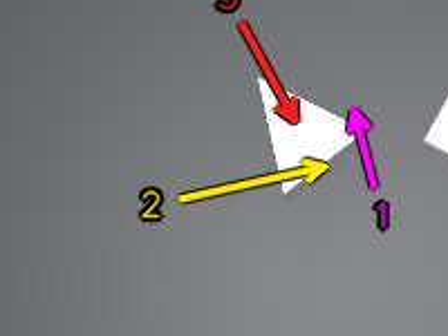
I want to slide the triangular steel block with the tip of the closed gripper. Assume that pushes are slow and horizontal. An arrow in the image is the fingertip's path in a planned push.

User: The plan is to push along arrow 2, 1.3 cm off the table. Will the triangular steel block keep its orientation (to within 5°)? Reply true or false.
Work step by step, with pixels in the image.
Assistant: The push goes from [181, 198] to [324, 166].
In the image, it goes mostly right.
The center of mass is at [303, 139].
The push's line passes below the center of mass.
Pushing right, below the center of mass, turns it counterclockwise.
Answer: false
